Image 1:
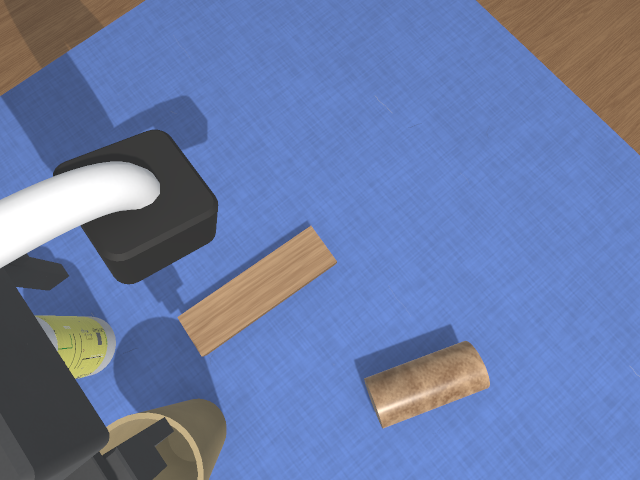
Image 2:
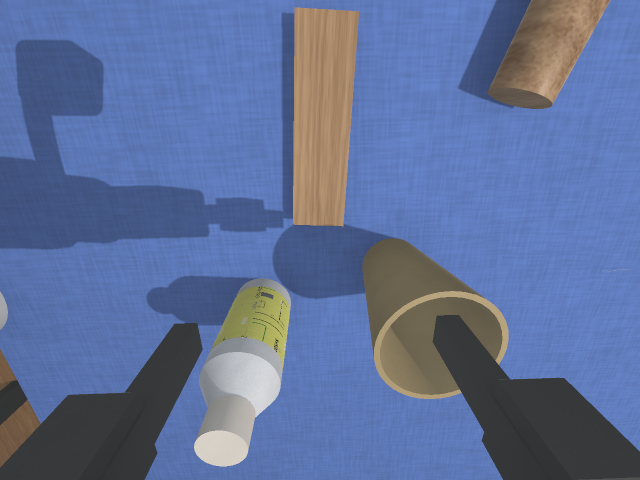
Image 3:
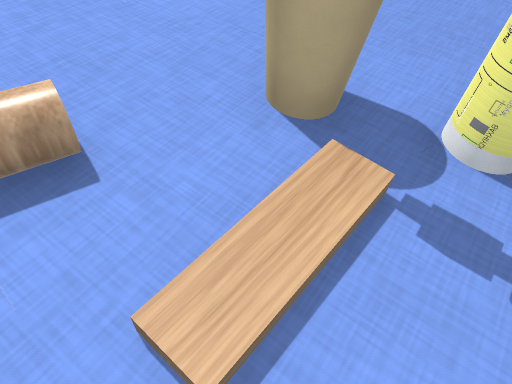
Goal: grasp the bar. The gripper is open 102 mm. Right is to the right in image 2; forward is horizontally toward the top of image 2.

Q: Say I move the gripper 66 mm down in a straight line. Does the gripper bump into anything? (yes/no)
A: yes
